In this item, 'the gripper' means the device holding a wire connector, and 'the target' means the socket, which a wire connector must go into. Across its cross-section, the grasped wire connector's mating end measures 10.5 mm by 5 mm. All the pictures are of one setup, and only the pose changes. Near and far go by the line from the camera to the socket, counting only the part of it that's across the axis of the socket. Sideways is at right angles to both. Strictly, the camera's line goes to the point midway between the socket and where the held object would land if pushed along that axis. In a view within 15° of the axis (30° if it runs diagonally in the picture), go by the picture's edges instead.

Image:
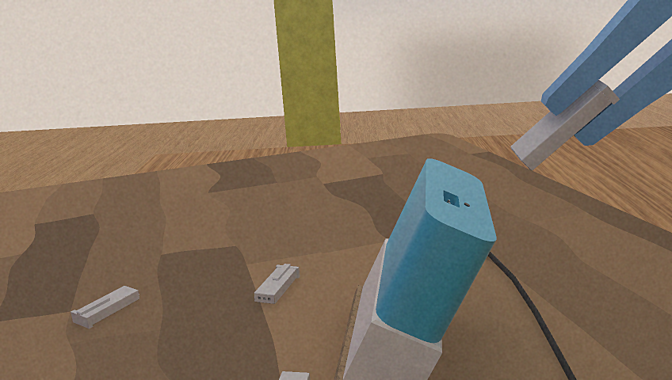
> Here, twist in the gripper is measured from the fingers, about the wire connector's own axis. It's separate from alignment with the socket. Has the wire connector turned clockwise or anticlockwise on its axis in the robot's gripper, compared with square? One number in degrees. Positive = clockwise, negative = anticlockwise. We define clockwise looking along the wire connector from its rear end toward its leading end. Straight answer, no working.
-13
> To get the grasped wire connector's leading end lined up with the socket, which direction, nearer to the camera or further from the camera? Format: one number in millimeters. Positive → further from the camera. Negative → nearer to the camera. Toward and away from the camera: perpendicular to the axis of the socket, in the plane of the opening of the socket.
20.0
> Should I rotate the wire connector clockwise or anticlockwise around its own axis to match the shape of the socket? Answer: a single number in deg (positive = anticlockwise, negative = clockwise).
-13
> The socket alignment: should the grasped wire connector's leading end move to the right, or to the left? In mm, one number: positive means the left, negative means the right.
13.0

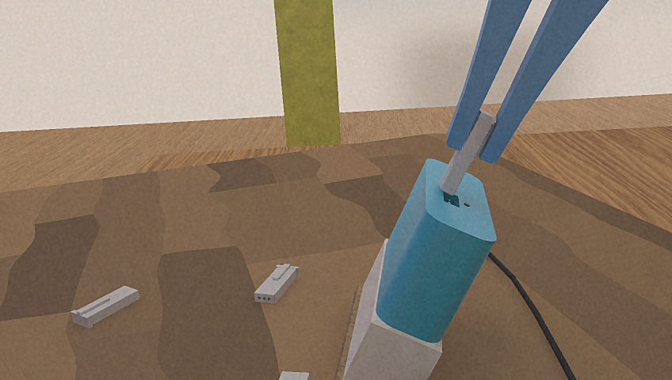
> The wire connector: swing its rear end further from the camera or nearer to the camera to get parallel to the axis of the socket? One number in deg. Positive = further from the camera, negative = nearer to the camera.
-5
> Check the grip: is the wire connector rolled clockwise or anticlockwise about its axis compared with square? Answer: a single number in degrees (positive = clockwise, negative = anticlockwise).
0
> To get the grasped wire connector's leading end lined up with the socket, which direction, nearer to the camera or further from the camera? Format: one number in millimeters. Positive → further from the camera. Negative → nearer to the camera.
-5.0
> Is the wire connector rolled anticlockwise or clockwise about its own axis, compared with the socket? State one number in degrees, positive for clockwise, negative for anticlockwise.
0
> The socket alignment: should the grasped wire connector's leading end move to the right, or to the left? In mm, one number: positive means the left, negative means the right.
-3.1

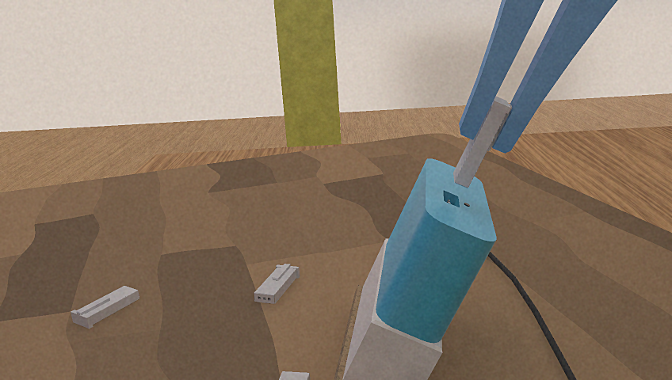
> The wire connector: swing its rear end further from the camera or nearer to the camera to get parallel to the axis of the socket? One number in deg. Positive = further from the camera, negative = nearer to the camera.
0
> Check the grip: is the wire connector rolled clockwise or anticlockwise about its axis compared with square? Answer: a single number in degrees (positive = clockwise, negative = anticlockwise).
0
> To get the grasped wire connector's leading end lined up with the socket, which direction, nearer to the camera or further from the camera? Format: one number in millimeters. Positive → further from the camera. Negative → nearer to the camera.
0.0
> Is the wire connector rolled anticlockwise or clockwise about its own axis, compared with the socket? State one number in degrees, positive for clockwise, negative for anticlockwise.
0
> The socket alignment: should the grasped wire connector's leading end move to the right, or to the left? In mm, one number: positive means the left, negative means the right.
0.0

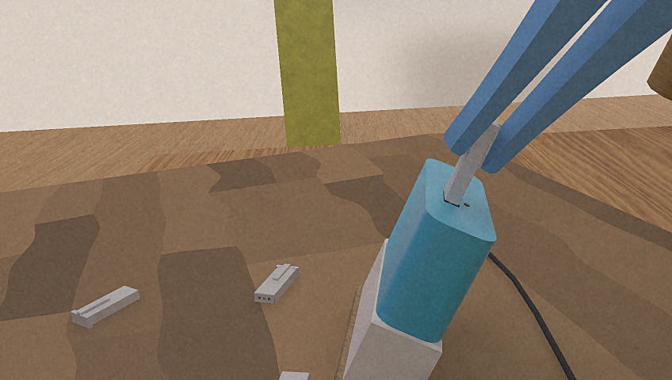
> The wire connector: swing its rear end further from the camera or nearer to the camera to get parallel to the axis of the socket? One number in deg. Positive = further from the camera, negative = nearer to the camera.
0
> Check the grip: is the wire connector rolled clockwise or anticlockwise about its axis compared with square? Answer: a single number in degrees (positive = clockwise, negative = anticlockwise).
26
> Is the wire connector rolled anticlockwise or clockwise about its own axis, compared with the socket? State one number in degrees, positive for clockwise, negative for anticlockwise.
0
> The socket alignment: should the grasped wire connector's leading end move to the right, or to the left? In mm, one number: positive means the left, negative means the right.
-0.3

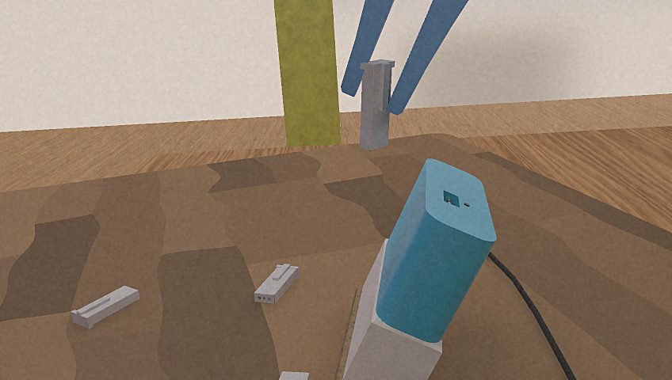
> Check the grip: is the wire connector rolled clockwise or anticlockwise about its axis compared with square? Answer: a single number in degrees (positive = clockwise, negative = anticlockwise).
31
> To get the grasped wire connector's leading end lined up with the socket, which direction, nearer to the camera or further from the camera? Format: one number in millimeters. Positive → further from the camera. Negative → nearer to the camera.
-5.2
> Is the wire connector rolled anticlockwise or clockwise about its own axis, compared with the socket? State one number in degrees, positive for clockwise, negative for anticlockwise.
32
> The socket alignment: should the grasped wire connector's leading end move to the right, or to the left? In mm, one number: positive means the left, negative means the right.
-31.3

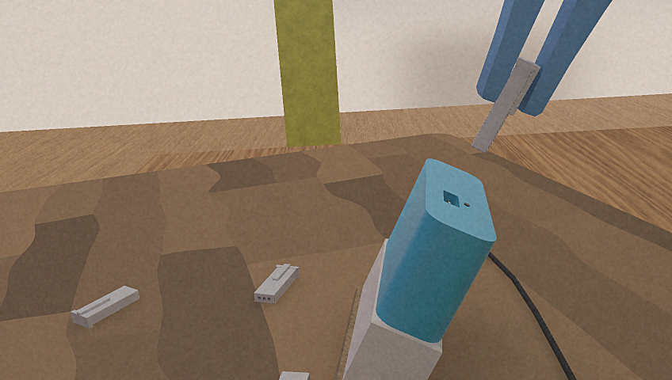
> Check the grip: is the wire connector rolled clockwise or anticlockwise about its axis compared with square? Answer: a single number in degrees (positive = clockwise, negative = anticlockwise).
24
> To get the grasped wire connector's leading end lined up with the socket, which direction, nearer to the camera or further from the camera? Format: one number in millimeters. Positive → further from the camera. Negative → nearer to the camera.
7.8
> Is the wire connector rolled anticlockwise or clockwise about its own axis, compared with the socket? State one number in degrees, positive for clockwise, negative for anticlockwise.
13
